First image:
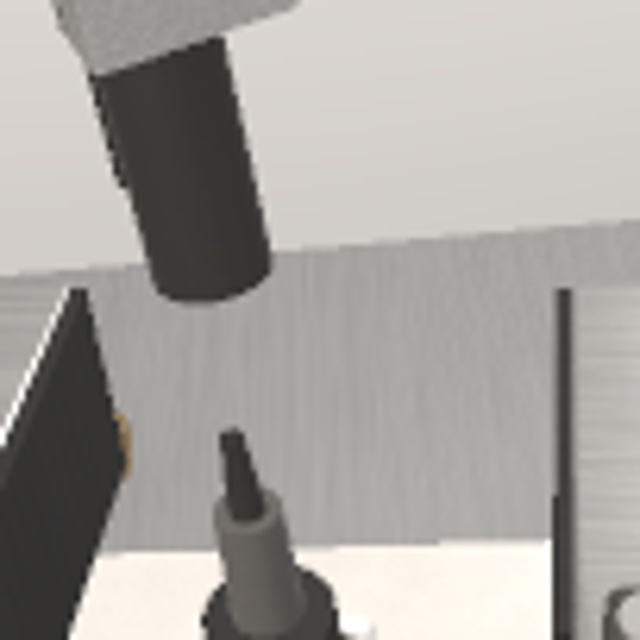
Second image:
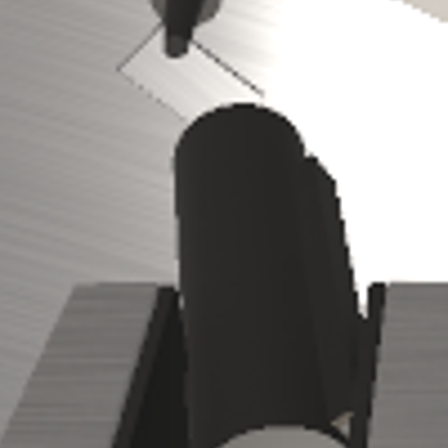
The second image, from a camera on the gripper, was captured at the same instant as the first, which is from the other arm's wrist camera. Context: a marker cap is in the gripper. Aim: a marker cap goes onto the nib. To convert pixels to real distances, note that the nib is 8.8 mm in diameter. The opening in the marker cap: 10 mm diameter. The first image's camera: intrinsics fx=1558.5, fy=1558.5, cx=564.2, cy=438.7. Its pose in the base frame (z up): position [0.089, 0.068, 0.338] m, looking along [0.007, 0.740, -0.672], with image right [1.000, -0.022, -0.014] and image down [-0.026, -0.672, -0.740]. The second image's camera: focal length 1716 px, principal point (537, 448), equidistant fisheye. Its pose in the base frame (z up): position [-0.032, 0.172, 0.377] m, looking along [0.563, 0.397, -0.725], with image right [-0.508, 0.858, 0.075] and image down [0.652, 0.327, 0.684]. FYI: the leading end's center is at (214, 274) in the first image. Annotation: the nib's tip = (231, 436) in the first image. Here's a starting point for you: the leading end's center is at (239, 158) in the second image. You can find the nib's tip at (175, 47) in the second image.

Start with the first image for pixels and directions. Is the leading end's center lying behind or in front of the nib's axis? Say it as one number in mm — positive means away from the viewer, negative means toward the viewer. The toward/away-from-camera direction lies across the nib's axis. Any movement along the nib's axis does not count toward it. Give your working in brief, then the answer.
The first image: leading end at (214, 274), nib at (231, 436)
The second image: leading end at (239, 158), nib at (175, 47)
Let g be the gap along the axis, d the offset away from the first image's camera, and s the offset to the right in the first image
s ≈ 1.7 mm
In the first image it looks 17.0 mm out along the axis: 0.76 g + 0.65 d = 17.0
In the second image it looks 8.0 mm across the axis (right is positive): 1.0 d + 0.02 s = 8.0
Solving: g = 15.6 mm, d = 8.0 mm
Answer: 8.0
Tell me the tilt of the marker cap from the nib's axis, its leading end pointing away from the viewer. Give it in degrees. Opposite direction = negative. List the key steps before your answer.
If it were straight, the marker cap would be seen about 55° from end-on
It's seen about 62° from end-on
Its back end leans 62 - 55 = 7° away from the viewer, so its leading end points toward the viewer
Answer: -7
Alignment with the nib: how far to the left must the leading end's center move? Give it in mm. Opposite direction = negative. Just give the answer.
1.7
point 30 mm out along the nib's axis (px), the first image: (181, 202)
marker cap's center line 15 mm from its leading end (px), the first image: (181, 143)
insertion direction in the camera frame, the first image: [0.01, 0.74, 0.67]
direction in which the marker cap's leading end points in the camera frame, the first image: [0.08, 0.80, 0.59]
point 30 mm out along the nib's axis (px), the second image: (142, 219)
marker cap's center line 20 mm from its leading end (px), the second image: (253, 285)
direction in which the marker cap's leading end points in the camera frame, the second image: [-0.20, -0.67, 0.72]
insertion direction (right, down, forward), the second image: [-0.07, -0.68, 0.73]
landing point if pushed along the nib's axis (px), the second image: (249, 74)
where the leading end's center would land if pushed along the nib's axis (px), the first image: (237, 387)
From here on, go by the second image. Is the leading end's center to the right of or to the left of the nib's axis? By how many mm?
7.9 mm right
